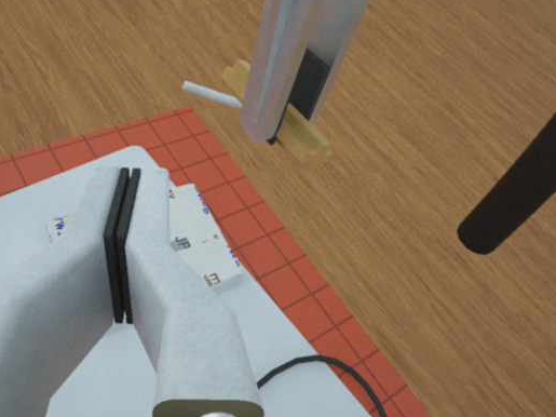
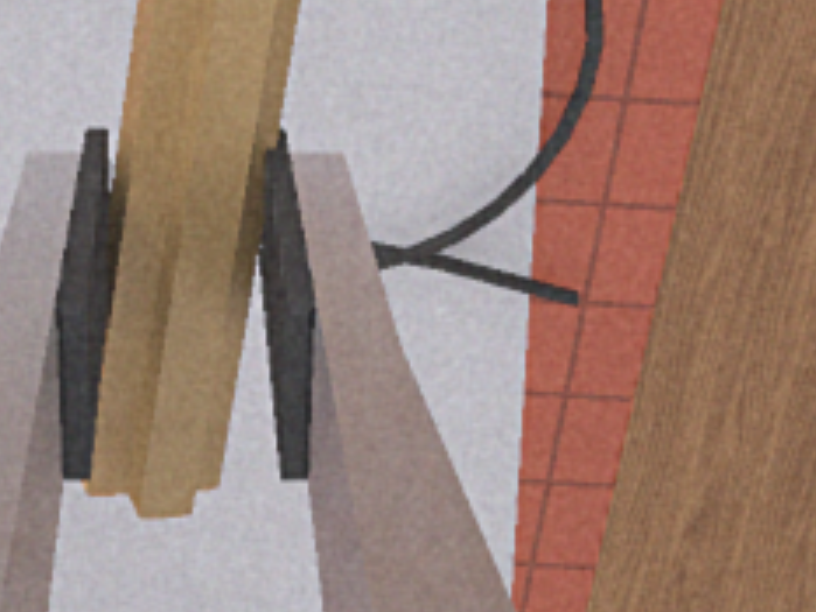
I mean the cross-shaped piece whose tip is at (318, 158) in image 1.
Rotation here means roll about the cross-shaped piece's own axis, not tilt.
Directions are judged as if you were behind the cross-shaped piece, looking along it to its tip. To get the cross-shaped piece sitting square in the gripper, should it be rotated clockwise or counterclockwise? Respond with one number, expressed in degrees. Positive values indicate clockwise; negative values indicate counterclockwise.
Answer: 17

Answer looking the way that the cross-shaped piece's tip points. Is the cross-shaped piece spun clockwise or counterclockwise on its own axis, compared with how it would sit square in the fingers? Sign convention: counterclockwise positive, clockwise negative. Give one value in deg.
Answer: 17

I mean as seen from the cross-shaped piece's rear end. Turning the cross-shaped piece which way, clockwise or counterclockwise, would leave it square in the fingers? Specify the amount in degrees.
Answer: 17° clockwise

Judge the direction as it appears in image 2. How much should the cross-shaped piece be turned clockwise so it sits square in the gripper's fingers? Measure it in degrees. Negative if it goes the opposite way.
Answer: 17
